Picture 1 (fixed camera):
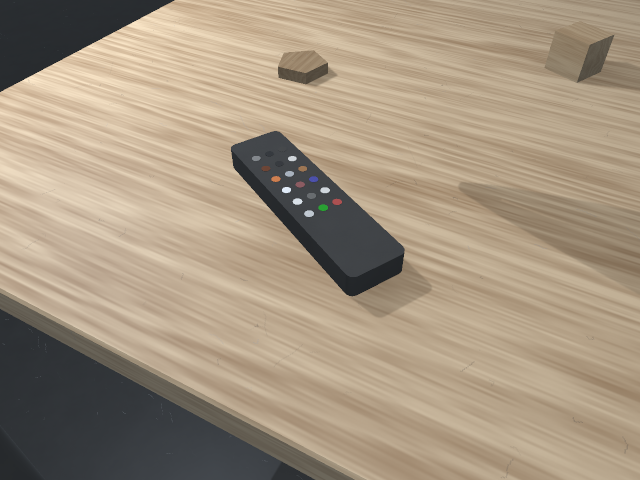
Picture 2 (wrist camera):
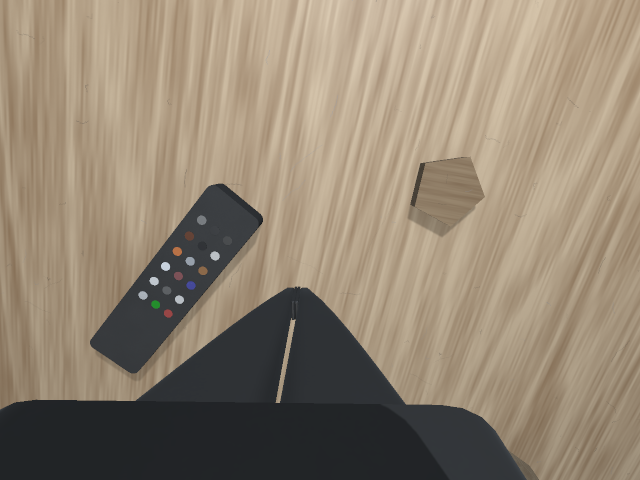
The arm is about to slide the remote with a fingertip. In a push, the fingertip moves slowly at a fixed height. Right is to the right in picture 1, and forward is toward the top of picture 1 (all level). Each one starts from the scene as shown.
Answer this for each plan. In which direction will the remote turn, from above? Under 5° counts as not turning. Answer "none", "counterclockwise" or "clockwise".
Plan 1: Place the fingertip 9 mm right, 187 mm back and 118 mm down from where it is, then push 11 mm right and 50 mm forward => counterclockwise
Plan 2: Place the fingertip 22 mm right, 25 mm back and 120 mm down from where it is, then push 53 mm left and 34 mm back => counterclockwise
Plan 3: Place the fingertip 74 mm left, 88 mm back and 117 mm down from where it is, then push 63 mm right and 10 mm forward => clockwise
